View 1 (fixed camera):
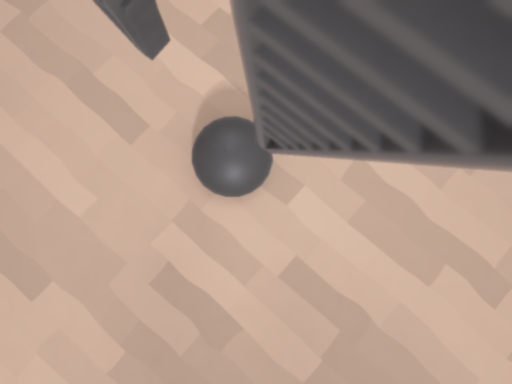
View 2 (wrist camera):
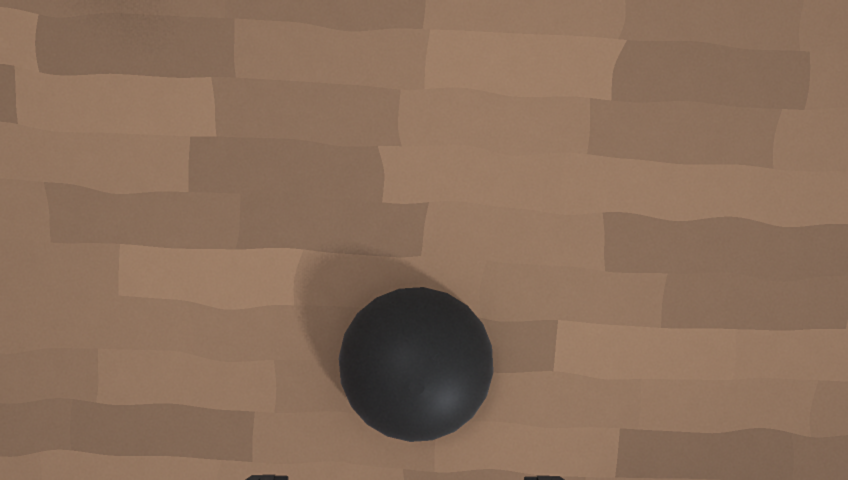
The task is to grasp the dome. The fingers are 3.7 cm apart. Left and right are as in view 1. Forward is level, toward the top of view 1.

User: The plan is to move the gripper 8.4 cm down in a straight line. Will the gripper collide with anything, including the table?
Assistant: Yes
